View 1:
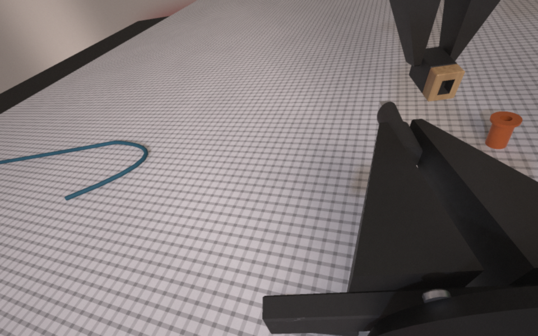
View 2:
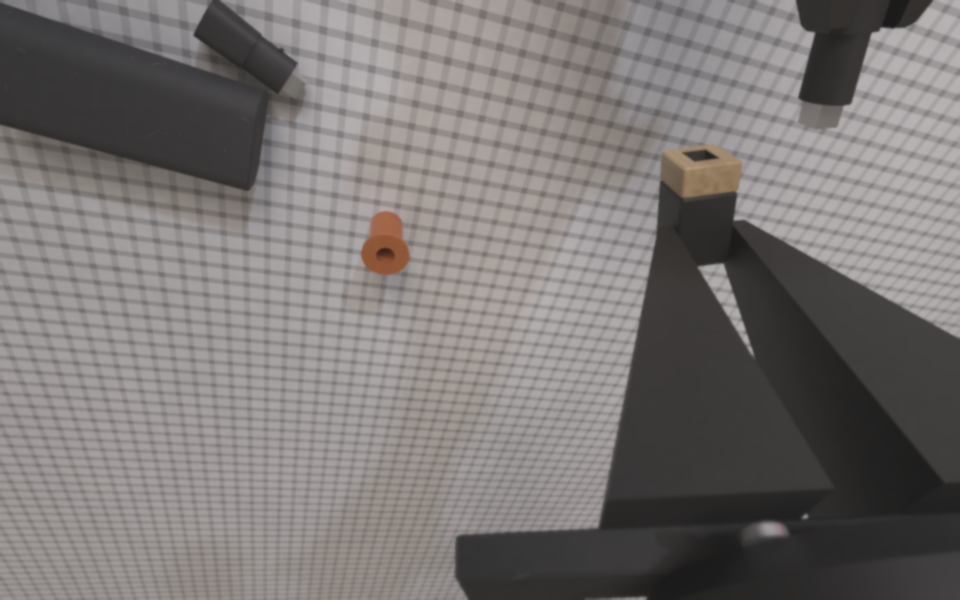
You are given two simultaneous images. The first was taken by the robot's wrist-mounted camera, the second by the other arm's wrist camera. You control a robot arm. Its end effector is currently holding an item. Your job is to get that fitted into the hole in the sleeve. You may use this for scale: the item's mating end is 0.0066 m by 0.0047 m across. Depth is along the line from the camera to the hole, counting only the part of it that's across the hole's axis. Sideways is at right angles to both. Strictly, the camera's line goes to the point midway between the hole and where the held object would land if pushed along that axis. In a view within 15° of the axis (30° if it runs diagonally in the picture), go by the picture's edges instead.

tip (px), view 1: (383, 106)
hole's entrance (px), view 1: (445, 87)
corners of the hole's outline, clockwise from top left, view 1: (442, 80), (455, 79), (449, 93), (437, 95)
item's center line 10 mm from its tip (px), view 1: (389, 120)
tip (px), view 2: (816, 125)
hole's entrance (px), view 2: (700, 155)
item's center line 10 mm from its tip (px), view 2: (830, 76)
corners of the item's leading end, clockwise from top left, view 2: (797, 122), (818, 121), (837, 127), (815, 129)
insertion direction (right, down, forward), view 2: [0.12, 0.84, 0.52]
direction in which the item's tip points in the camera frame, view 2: [0.07, 0.85, 0.52]
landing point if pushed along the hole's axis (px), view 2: (815, 133)
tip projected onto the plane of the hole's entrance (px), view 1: (382, 104)
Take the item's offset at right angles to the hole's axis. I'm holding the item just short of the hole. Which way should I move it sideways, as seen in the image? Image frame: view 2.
Left.
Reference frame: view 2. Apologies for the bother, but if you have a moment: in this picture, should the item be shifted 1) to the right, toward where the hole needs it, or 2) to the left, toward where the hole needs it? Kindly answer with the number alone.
2
